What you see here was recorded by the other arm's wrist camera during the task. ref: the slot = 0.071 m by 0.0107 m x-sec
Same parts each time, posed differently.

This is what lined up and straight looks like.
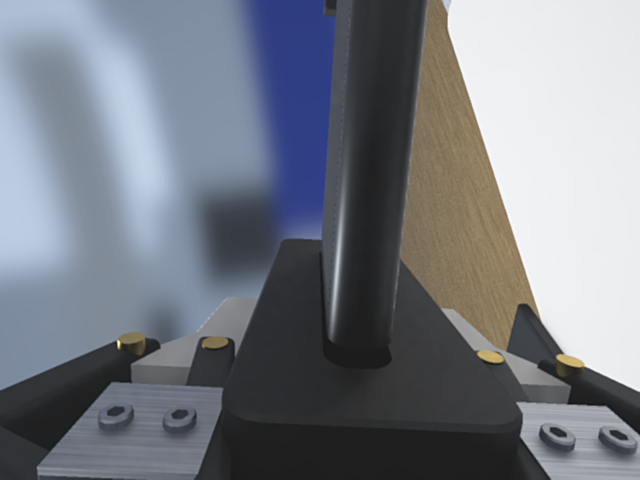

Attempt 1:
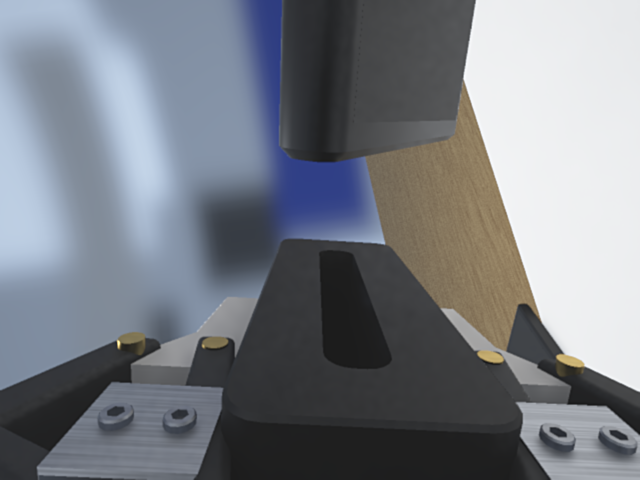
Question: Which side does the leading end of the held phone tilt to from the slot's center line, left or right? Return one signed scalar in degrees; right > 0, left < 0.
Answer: -1
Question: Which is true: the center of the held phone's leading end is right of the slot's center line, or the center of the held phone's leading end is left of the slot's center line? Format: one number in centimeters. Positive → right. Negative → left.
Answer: 0.80
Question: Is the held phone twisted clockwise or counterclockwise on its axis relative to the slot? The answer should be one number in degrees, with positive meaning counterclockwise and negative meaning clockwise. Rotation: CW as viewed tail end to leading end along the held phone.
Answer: -30
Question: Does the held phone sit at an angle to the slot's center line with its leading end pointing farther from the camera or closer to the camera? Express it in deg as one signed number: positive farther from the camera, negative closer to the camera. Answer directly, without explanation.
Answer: 7
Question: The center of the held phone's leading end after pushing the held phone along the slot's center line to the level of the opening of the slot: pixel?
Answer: (378, 298)
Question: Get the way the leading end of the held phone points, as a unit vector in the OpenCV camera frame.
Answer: [-0.06, 0.94, 0.32]

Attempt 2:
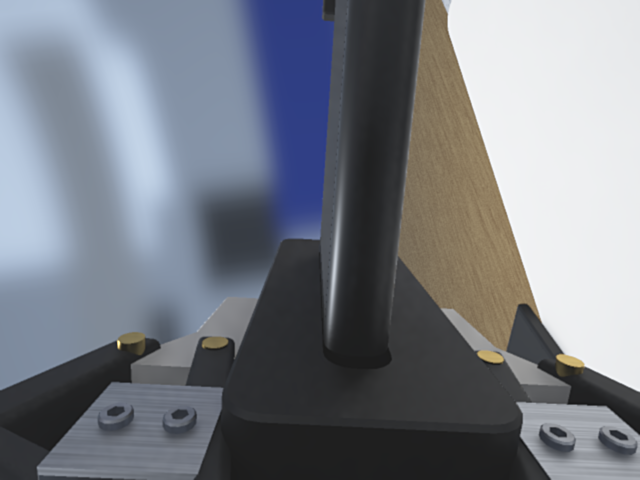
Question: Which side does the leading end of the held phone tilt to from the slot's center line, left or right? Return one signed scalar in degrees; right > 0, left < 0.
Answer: 0
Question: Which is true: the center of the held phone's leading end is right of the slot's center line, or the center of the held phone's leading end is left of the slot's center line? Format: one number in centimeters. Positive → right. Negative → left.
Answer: -0.04
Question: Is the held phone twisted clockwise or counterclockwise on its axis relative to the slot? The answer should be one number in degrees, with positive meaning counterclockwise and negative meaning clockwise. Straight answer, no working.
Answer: 0
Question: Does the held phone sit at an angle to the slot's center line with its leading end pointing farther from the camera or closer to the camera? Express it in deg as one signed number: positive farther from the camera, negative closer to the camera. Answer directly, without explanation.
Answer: 0
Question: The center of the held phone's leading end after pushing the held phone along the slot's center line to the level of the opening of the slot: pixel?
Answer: (341, 287)
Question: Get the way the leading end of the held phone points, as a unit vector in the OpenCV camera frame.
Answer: [-0.06, 0.98, 0.21]

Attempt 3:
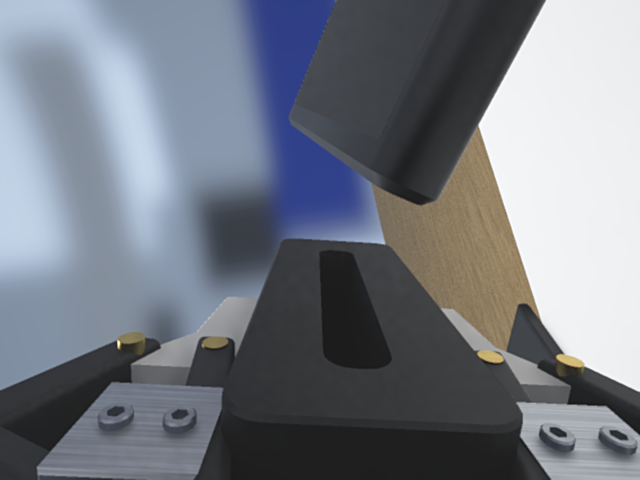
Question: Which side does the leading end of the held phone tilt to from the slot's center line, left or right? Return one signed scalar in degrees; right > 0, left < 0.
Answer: -21
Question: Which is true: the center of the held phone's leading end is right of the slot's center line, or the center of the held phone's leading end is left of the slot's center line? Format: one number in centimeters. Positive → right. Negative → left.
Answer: -0.43
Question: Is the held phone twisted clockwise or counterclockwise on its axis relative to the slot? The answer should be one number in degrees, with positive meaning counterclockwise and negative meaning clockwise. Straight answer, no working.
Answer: 15
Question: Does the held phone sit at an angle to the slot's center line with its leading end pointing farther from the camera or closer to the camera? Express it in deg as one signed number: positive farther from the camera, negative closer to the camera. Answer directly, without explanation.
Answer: 3
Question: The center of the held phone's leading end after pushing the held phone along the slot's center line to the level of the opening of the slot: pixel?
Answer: (322, 298)
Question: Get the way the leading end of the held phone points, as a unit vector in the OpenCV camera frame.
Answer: [-0.41, 0.87, 0.26]

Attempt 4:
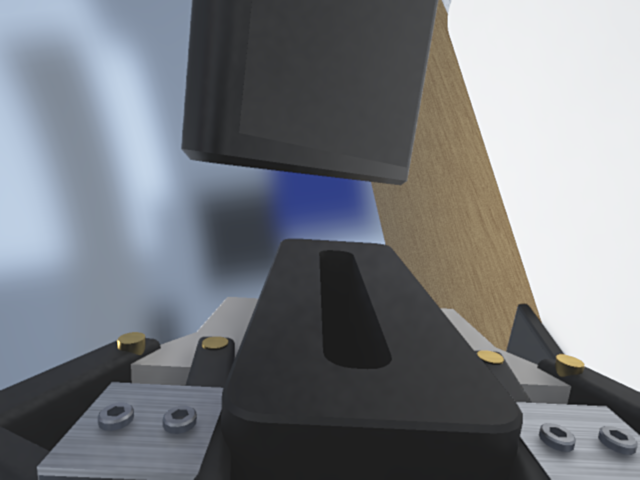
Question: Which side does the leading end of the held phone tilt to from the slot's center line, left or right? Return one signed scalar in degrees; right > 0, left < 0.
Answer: -4
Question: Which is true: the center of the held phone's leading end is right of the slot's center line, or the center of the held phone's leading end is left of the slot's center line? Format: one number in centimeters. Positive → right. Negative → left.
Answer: -0.59
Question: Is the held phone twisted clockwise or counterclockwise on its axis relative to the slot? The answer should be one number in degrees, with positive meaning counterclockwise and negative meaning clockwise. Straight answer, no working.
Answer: -38
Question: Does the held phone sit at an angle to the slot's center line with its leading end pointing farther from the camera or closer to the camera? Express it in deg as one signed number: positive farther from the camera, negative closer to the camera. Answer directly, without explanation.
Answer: -2
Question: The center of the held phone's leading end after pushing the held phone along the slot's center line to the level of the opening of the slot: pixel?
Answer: (318, 283)
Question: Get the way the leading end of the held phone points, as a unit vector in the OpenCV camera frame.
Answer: [-0.14, 0.98, 0.17]

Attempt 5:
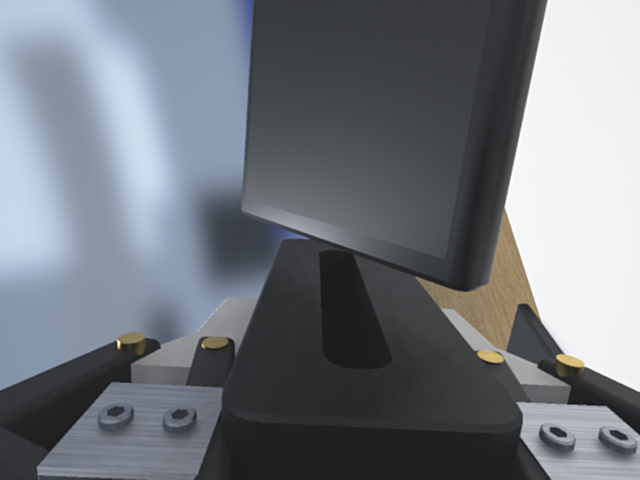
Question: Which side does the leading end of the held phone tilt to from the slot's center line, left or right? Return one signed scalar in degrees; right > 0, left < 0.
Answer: -2
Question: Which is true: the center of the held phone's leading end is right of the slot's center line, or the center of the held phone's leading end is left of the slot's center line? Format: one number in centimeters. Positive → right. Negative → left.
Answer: -0.28
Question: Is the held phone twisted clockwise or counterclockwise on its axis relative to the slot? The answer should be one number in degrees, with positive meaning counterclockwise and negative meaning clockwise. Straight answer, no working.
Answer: 41
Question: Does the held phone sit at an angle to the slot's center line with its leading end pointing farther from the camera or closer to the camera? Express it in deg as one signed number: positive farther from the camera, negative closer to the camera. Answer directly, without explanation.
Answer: 1
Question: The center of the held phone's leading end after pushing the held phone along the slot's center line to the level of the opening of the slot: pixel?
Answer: (331, 286)
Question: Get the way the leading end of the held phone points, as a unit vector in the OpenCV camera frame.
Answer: [-0.10, 0.97, 0.22]

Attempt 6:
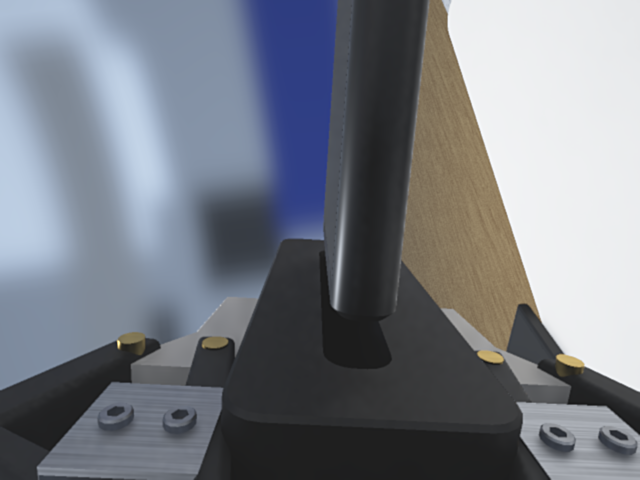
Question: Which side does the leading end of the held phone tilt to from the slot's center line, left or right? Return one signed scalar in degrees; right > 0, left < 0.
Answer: 0
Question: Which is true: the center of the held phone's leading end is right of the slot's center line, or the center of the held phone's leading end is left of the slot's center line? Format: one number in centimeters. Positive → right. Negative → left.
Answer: 0.02
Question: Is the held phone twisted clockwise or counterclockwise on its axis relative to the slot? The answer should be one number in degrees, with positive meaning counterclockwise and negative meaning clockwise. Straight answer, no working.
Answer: 0
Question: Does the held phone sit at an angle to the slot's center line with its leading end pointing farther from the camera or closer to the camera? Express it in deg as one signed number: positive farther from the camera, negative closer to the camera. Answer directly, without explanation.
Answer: 0
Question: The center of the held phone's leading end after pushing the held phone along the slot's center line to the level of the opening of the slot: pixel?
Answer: (344, 286)
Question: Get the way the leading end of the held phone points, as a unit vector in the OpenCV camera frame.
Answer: [-0.06, 0.98, 0.21]

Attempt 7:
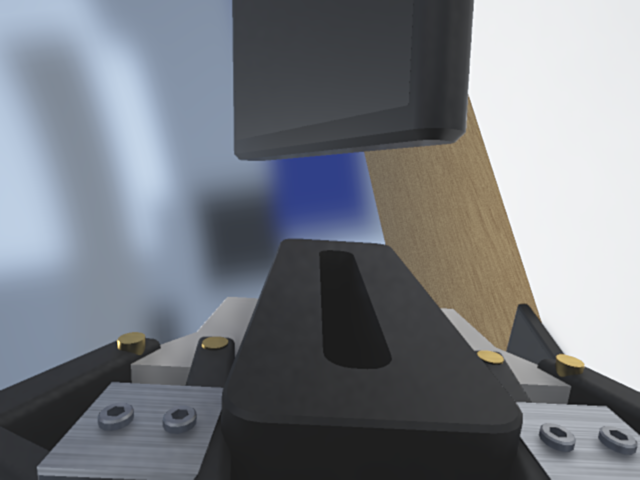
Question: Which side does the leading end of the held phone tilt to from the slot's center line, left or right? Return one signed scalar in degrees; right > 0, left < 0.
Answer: 3
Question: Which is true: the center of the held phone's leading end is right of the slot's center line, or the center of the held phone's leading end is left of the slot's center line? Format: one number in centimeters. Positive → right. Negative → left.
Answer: -0.81
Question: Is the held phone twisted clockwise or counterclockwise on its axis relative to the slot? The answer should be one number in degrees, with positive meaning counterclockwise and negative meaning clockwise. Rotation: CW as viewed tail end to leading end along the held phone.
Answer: 35
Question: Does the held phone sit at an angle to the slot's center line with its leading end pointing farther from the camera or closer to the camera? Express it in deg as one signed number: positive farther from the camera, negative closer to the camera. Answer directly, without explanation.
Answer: -5
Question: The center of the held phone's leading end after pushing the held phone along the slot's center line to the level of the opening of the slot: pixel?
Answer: (308, 284)
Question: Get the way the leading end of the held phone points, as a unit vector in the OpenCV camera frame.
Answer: [-0.02, 0.99, 0.13]
